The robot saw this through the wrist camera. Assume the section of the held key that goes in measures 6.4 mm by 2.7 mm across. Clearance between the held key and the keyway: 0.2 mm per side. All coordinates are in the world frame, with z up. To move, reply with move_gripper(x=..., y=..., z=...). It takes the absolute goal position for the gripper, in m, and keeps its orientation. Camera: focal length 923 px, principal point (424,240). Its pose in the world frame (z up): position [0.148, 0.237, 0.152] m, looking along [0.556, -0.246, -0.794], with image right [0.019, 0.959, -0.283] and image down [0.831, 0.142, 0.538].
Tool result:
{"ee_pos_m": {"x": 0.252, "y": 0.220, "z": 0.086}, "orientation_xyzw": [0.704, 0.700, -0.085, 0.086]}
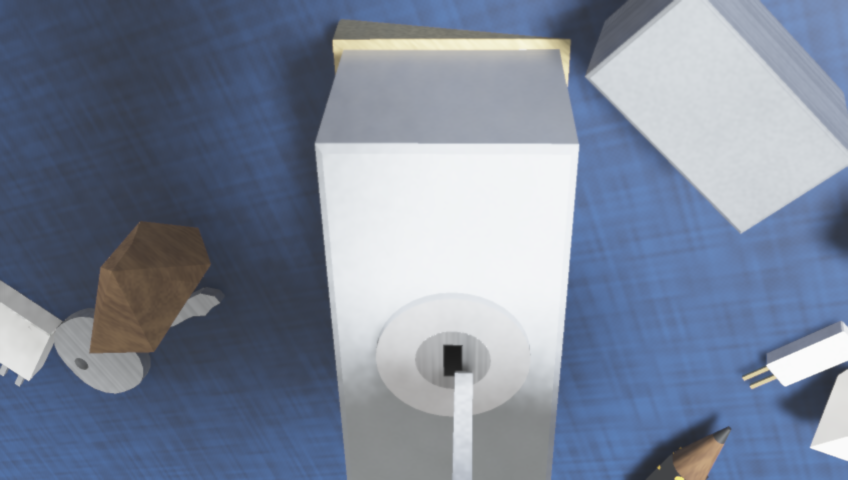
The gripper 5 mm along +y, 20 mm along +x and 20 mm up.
move_gripper(x=0.272, y=0.225, z=0.106)
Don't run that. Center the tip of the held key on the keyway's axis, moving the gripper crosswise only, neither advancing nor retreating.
move_gripper(x=0.249, y=0.218, z=0.086)
